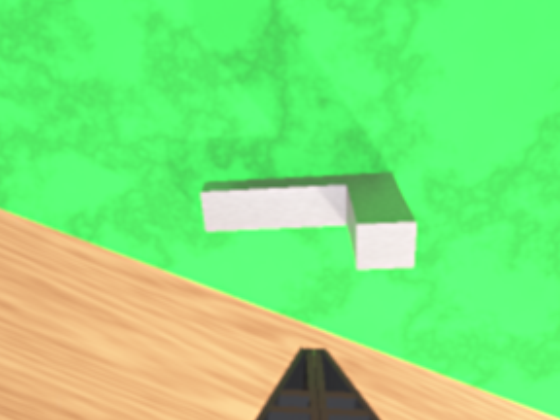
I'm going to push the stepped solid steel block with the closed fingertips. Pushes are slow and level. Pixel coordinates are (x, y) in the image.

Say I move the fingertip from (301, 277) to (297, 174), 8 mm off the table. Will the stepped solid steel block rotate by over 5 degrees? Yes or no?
Yes
